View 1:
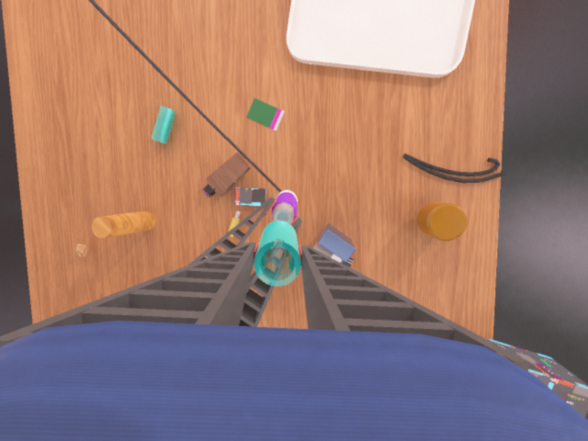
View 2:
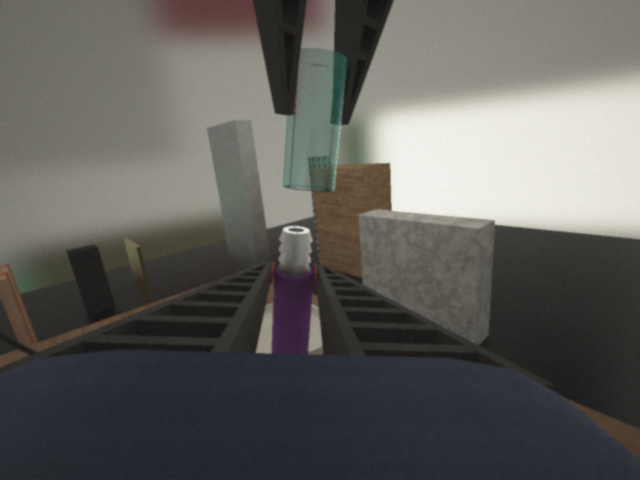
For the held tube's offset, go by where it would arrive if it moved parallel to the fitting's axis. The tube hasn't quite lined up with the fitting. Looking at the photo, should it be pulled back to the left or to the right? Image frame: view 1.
It should be pulled back to the right.
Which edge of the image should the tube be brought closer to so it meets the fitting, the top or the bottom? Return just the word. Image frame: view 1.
top
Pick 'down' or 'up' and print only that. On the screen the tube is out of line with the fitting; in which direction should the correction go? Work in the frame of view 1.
up
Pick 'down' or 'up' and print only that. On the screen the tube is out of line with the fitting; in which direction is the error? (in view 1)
down
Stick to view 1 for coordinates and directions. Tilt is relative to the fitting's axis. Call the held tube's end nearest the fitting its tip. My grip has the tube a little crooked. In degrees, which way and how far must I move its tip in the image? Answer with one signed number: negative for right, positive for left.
-2.7°
